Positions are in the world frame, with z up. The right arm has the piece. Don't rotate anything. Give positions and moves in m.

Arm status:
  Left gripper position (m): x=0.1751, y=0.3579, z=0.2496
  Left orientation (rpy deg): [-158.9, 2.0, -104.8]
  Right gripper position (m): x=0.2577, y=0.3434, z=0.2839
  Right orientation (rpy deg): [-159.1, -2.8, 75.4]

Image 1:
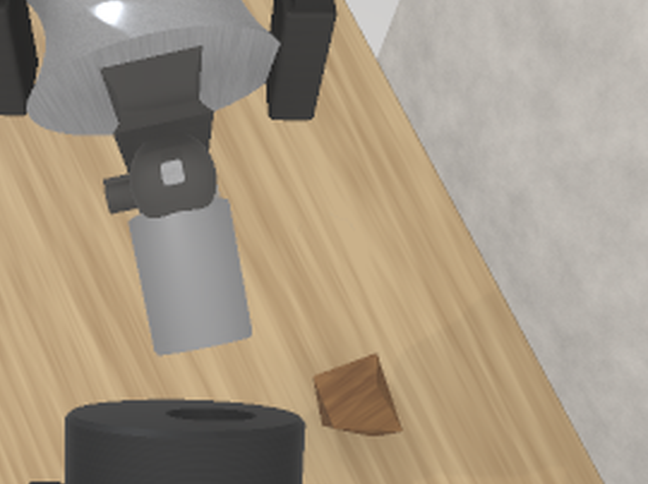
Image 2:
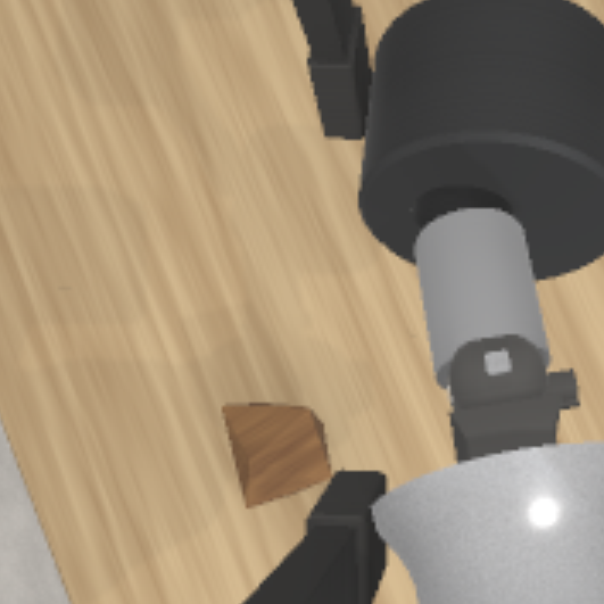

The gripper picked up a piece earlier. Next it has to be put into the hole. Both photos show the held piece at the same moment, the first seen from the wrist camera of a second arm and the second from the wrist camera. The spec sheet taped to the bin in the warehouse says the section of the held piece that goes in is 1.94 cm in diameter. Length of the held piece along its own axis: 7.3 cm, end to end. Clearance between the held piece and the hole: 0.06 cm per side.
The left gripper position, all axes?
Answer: x=0.1751, y=0.3579, z=0.2496

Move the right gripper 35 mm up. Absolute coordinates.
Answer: x=0.2577, y=0.3434, z=0.3189
